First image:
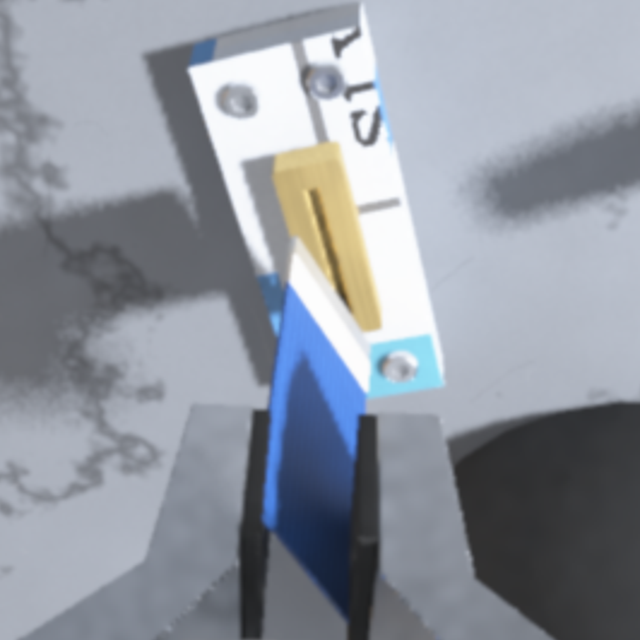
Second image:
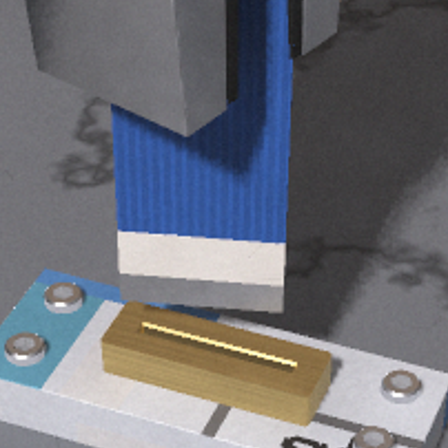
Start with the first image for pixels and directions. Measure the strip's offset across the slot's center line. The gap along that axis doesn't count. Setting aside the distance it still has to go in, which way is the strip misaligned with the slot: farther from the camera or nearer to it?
Farther
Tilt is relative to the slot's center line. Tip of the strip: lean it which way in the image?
Left
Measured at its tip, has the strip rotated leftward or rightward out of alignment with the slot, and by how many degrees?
Rightward, 2°
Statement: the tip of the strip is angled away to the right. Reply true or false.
true
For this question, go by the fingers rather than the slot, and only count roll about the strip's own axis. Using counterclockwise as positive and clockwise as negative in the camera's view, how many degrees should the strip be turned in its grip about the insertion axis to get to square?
-32°
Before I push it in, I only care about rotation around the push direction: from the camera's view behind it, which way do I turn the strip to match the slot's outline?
Clockwise
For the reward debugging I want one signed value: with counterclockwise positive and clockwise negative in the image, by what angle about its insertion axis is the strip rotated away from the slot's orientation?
16°
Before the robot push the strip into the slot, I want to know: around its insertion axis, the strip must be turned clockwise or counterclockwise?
Clockwise
